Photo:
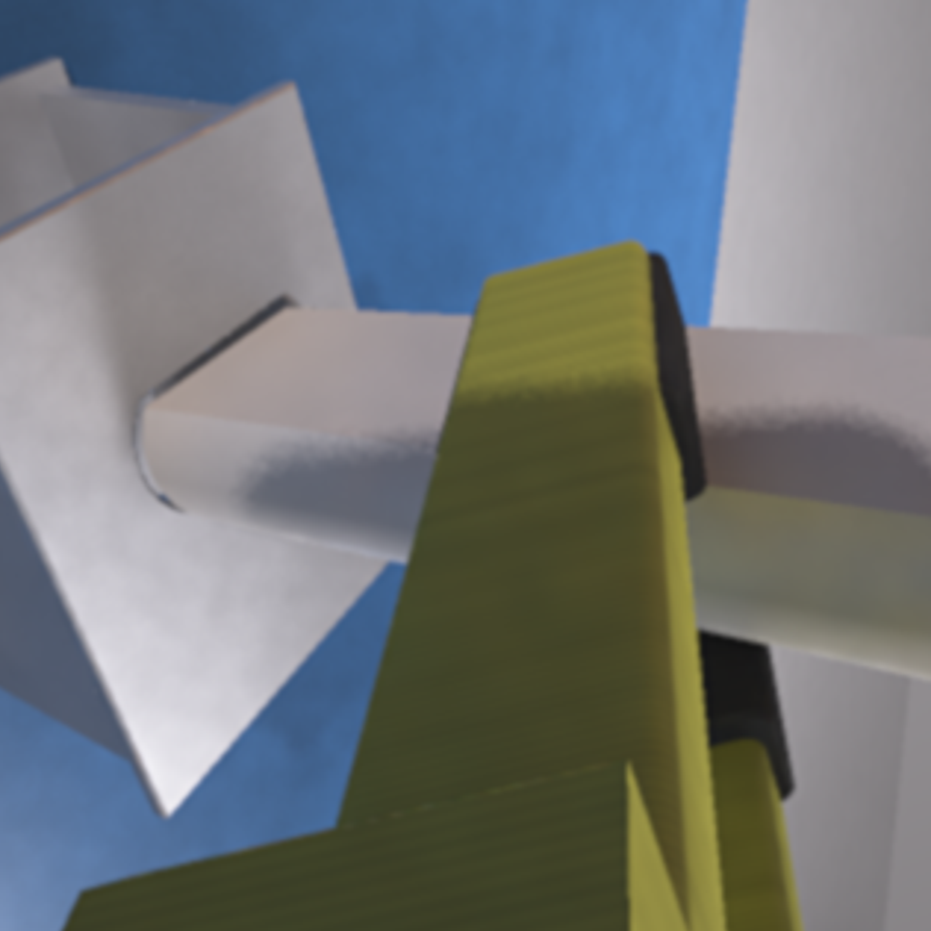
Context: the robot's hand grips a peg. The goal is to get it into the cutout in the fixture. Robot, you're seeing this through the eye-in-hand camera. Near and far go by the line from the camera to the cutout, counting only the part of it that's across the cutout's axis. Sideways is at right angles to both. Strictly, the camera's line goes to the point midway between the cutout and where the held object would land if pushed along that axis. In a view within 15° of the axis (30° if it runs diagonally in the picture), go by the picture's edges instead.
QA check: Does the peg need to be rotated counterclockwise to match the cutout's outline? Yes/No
Yes
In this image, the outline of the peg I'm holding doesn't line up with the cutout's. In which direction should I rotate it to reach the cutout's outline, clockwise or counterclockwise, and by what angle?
Counterclockwise, 2°.
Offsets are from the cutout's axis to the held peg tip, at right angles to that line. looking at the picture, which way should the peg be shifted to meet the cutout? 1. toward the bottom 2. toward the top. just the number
2
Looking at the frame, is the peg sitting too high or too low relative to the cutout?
Too low
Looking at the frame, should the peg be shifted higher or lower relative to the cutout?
Higher
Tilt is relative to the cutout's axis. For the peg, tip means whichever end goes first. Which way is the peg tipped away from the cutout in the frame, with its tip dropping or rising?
dropping
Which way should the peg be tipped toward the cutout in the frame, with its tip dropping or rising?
rising
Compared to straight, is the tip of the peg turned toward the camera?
No
